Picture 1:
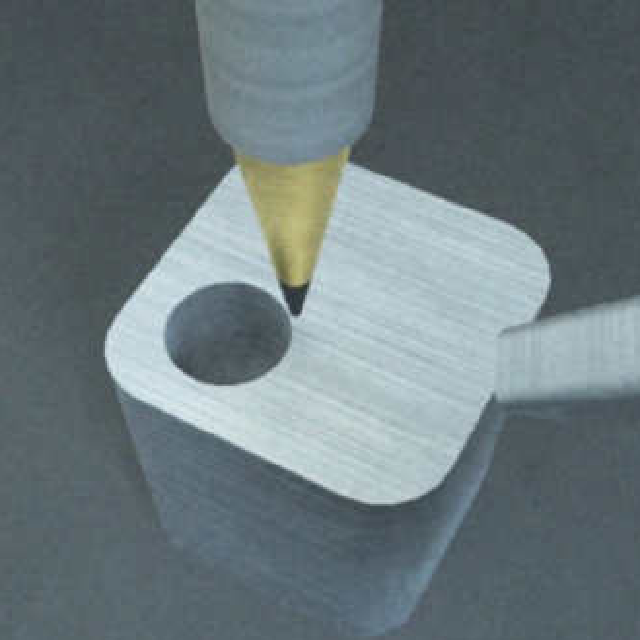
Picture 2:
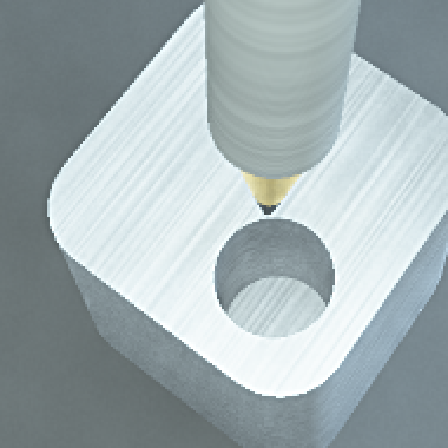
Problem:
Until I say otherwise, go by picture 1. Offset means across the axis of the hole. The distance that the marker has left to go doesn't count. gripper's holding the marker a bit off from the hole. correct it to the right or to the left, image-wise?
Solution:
to the left
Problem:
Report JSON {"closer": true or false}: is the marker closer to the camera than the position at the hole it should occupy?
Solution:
{"closer": false}
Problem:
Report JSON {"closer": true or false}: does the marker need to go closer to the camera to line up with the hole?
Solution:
{"closer": true}
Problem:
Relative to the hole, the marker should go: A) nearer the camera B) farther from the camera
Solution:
A
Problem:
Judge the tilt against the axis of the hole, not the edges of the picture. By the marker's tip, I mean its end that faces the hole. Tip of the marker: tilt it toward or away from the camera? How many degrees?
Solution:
Toward, 3°
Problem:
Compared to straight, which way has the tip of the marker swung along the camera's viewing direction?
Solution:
Away from the camera
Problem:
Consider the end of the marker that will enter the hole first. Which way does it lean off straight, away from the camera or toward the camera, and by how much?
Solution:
Away from the camera, 3°
